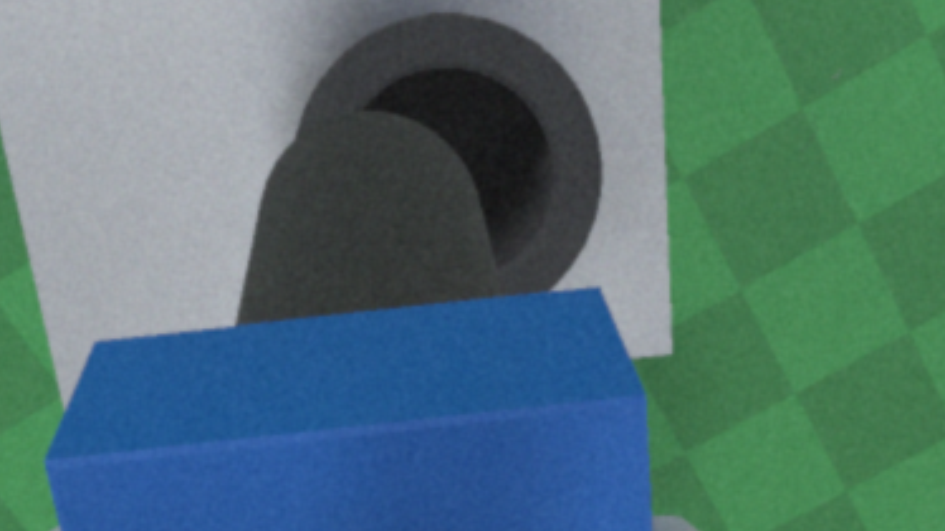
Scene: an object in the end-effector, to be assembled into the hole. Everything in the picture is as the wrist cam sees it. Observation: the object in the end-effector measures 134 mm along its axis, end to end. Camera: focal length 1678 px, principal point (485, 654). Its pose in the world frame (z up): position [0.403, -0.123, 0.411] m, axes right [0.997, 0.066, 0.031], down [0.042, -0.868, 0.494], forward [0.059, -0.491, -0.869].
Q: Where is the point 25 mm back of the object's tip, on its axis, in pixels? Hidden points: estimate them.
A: (371, 271)

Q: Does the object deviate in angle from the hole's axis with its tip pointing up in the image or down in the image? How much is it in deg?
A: 1 degree down

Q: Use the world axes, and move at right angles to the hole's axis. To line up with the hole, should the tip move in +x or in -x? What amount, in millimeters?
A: 11.4 mm +x

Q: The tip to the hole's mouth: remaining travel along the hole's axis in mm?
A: Unclear from nearly end-on: probably 19 to 48 mm. A side view would settle it.

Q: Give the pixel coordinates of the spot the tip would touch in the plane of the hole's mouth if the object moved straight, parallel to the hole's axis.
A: (375, 174)

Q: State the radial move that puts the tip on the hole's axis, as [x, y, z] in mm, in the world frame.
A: [11.4, -0.2, 0.0]

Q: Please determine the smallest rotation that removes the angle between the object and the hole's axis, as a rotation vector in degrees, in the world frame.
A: [1, -2, 0]

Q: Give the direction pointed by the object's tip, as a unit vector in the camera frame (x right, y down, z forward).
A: [-0.07, -0.49, 0.87]

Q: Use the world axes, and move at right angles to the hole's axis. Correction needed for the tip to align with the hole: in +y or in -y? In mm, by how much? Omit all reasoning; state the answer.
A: 0.2 mm -y

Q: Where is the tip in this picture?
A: (370, 221)

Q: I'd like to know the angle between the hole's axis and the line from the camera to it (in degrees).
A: 14

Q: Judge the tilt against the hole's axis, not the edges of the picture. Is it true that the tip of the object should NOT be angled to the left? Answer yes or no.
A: yes

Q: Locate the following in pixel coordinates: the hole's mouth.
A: (447, 179)
